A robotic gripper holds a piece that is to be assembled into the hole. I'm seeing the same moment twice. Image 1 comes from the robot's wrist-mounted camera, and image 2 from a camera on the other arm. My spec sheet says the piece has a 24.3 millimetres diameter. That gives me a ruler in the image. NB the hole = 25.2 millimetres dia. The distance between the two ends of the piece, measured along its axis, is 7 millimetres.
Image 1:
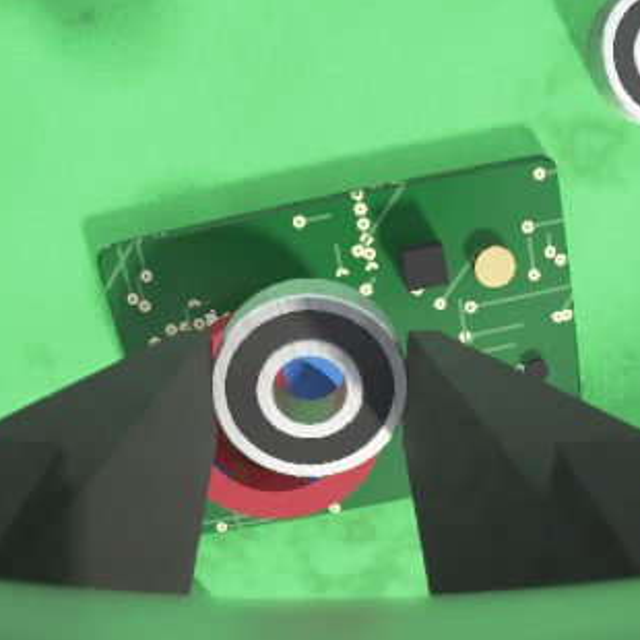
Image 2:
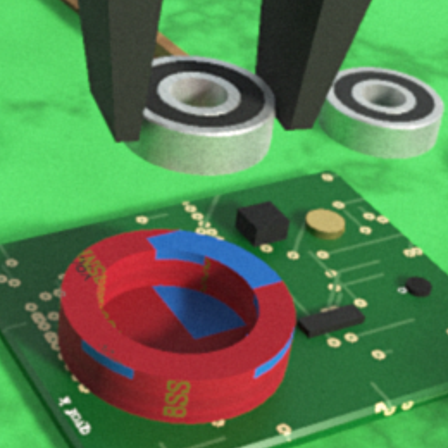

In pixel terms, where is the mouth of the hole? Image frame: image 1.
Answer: (273, 426)
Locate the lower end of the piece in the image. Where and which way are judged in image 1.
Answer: (309, 368)
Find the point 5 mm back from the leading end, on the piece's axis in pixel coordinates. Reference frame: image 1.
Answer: (309, 383)
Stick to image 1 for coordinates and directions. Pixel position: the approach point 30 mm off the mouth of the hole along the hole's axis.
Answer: (262, 530)
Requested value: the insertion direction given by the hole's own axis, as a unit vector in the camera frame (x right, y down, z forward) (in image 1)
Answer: [0.00, -0.30, 0.95]
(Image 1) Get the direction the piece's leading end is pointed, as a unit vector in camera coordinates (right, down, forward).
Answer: [0.00, -0.30, 0.95]
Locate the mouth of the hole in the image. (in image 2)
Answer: (178, 299)
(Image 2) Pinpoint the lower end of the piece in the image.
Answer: (193, 132)
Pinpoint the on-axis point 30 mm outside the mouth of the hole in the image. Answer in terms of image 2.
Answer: (201, 134)
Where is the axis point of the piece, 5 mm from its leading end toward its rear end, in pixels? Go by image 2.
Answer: (197, 105)
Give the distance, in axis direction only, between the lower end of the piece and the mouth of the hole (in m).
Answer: 0.0187
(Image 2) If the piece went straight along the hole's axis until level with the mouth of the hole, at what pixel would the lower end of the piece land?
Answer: (180, 227)
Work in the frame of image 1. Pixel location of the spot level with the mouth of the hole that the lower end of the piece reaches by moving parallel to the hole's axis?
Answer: (309, 322)
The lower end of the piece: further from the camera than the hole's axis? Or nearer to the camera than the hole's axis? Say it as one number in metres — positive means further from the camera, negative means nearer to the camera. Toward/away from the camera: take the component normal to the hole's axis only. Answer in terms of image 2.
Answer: 0.0187
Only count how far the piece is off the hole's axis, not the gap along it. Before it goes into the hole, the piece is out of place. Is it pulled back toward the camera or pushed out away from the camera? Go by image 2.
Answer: Pushed out
